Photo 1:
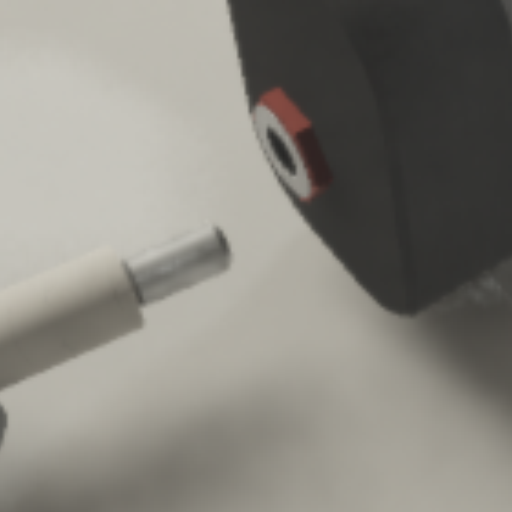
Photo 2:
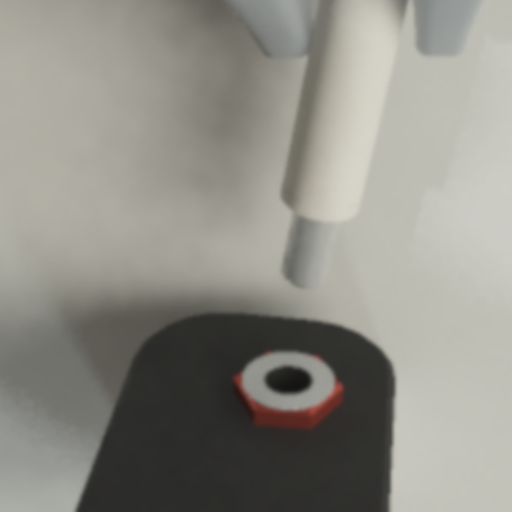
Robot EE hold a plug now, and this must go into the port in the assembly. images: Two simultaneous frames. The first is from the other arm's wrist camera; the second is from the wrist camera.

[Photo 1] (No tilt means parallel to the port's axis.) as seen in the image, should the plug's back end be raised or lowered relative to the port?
it should be lowered.
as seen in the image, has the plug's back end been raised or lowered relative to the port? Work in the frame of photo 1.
it's been raised.
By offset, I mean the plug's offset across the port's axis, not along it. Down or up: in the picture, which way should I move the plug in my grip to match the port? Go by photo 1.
up
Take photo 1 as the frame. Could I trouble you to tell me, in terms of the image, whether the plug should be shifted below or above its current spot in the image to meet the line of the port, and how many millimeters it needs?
Above, 5.3 mm
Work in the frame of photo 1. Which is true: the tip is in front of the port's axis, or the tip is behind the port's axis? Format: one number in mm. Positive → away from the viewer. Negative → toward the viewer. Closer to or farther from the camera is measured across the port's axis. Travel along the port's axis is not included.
7.3
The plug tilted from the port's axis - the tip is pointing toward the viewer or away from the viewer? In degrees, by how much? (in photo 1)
toward, 4°
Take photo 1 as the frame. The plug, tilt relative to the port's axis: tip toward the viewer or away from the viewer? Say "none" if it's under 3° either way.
toward
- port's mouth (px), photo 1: (281, 151)
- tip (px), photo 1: (225, 243)
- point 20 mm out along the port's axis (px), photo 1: (110, 247)
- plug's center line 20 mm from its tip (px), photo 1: (43, 322)
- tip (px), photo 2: (302, 279)
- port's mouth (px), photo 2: (288, 380)
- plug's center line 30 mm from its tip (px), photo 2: (353, 49)
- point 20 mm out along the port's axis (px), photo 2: (297, 230)
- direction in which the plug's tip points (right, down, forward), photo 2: [-0.22, 0.86, 0.45]
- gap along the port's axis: 8.1 mm
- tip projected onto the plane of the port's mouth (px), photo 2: (298, 334)
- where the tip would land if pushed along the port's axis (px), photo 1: (291, 205)
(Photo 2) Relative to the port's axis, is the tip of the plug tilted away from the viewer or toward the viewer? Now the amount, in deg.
away, 1°
